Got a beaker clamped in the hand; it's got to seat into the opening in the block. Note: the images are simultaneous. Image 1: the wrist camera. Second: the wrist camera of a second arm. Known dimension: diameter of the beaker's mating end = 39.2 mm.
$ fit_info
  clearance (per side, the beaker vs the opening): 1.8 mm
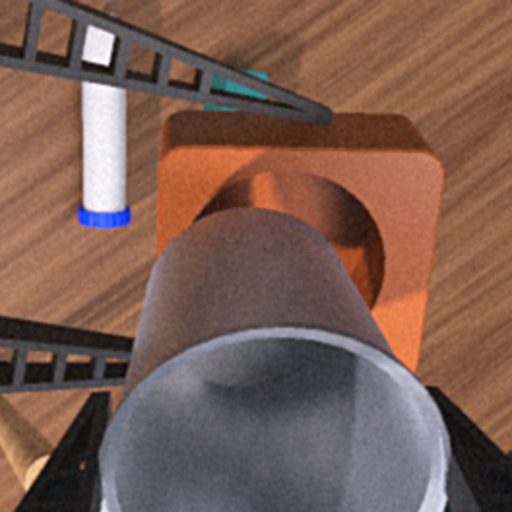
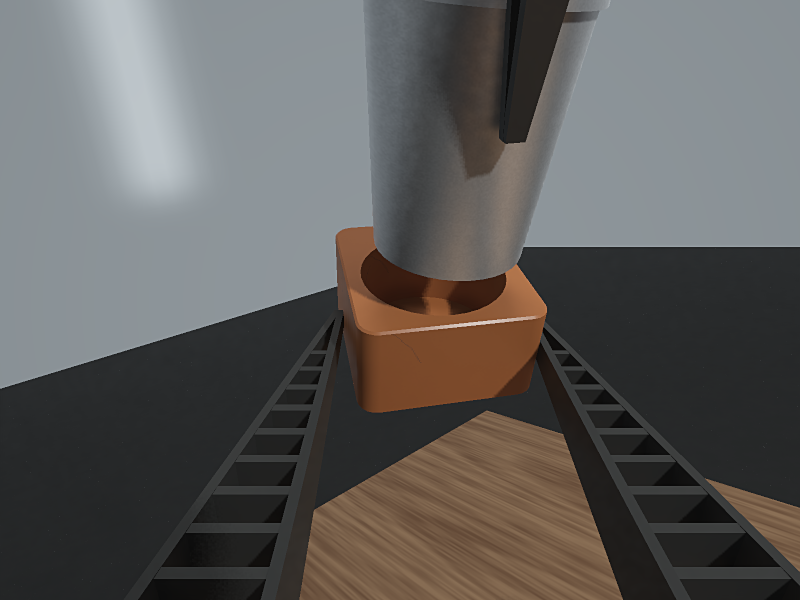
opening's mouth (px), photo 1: [281, 271]
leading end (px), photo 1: [246, 302]
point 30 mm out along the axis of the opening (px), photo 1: [295, 334]
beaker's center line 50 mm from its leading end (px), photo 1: [267, 445]
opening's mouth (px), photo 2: [433, 271]
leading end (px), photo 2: [447, 241]
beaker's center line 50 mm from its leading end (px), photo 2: [474, 37]
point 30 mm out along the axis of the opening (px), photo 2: [441, 175]
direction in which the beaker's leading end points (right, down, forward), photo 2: [-0.07, 0.82, 0.56]
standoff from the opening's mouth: 15 mm
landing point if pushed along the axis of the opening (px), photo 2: [442, 286]
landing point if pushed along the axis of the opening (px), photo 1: [242, 273]

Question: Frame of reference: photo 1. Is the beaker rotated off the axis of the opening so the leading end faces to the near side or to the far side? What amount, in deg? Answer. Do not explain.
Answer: near side, 2°

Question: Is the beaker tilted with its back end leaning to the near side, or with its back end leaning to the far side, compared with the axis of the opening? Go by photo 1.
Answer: far side

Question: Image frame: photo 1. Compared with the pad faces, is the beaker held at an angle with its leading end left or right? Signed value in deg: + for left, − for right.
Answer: 1

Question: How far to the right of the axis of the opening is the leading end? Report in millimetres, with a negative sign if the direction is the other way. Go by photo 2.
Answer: 3
